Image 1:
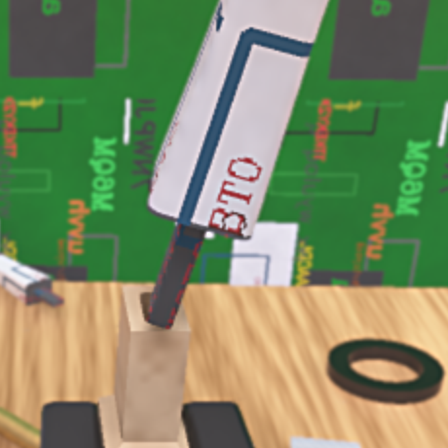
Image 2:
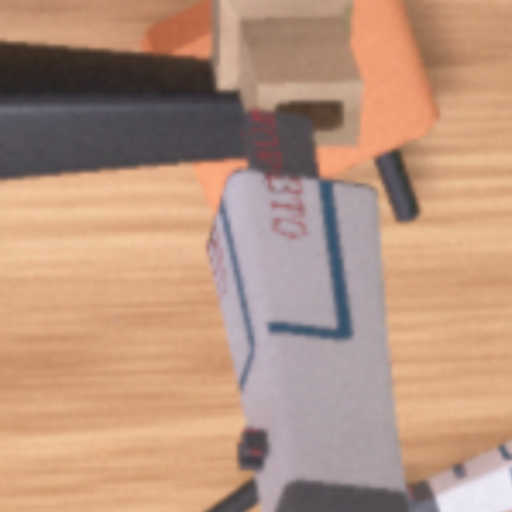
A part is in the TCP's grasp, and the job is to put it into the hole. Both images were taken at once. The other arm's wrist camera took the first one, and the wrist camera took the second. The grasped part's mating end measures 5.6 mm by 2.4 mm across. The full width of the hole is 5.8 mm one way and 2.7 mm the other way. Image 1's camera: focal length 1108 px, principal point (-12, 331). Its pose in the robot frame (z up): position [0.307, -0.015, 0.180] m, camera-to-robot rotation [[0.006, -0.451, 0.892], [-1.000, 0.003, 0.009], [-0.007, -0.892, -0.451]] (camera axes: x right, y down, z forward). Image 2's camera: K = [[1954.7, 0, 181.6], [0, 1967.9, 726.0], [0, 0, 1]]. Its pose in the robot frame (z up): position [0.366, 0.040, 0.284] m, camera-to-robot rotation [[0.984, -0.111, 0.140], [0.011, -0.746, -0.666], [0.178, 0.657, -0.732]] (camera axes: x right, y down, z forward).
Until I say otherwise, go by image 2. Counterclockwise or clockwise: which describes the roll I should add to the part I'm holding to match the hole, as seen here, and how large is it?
Counterclockwise, 11°.
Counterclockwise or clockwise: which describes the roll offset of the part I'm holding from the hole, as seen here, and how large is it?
Clockwise, 11°.
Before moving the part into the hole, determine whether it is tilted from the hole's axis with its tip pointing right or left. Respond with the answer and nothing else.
Right
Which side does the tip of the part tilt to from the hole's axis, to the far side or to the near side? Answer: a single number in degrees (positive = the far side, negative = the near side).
-11
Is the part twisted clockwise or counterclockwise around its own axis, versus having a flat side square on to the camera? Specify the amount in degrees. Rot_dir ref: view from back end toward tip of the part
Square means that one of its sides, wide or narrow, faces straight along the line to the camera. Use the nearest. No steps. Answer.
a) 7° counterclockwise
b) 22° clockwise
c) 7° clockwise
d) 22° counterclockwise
b
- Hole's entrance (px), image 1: (155, 307)
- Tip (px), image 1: (160, 313)
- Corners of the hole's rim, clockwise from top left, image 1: (138, 292), (164, 292), (172, 322), (144, 322)
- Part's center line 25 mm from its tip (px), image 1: (249, 65)
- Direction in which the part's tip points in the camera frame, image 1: [-0.21, 0.82, 0.53]
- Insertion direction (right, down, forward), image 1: [0.00, 0.85, 0.53]
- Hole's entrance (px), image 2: (309, 116)
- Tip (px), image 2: (276, 123)
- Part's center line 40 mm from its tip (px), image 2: (331, 484)
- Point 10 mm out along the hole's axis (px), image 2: (326, 171)
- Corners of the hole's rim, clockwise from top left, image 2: (275, 101), (344, 99), (342, 130), (273, 132)
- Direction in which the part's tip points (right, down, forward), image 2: [-0.07, -0.81, 0.58]
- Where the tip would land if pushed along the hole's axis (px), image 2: (275, 118)
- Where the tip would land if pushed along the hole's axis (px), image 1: (159, 322)
